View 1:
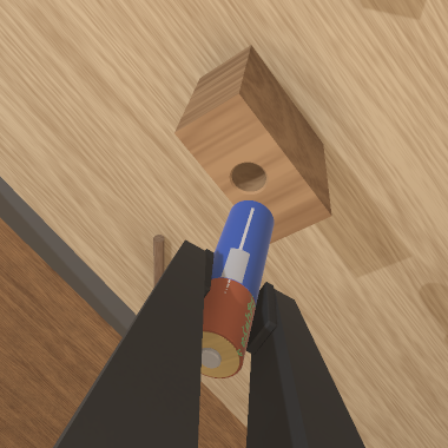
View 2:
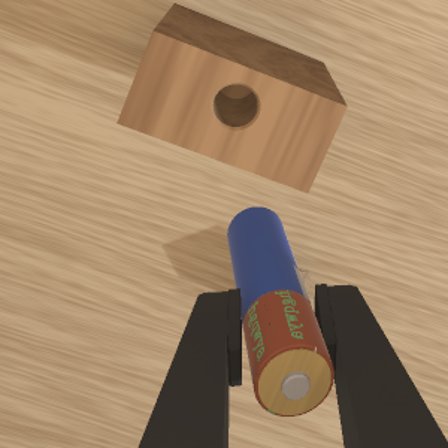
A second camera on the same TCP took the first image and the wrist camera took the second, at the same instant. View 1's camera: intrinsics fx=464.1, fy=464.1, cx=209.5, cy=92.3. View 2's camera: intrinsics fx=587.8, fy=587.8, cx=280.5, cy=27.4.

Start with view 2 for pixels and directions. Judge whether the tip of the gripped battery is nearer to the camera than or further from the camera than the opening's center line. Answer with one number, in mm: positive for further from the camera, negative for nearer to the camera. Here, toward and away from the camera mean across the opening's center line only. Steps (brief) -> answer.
View 2: tip at (255, 231), opening at (235, 106)
View 1: tip at (251, 219), opening at (248, 178)
Let g be the gap along the axis, d the offset away from view 2's camera, and s the offset to the right in view 2
s ≈ 5.5 mm
In view 2 it looks 31.4 mm out along the axis: 0.32 g + 0.95 d - 0.04 s = 31.4
In view 1 it looks 12.2 mm out along the axis: 0.57 g - 0.74 d - 0.35 s = 12.2
Solving: g = 47.3 mm, d = 17.3 mm
Final answer: 17.3

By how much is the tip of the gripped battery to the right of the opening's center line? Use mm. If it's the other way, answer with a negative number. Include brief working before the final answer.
Tip at (255, 231), opening at (235, 106)
Gap along the axis ≈ 47.3 mm
Pushed straight in, it lands at (252, 157)
Its miss has a component of 16.7 px to the right
Scale that way ≈ 3.03 px/mm
Offset = 16.7 / 3.03 = 5.5 mm
Final answer: 5.5

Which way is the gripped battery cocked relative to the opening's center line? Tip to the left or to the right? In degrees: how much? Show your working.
Tip at (255, 231)
50 mm back along its center line: (295, 382)
If it were straight, that would be at (260, 385)
The difference has a component of 34.5 px to the right
At about 5.81 px/mm, that's 34.5 / 5.81 = 5.9 mm
Its rear end leans asin(5.9 / 50) = 7° that way, so its tip points to the left
Final answer: 7 degrees left
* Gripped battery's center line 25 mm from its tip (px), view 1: (234, 274)
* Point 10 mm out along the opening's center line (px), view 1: (246, 192)
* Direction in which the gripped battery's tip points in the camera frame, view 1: [0.26, -0.35, 0.90]
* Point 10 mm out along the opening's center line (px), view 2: (235, 116)
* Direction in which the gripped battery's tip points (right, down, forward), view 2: [-0.18, -0.19, 0.97]
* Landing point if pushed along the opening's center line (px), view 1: (260, 142)

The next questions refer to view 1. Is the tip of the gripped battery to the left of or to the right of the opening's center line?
Right

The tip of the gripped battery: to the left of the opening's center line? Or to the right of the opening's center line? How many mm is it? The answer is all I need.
2.9 mm right
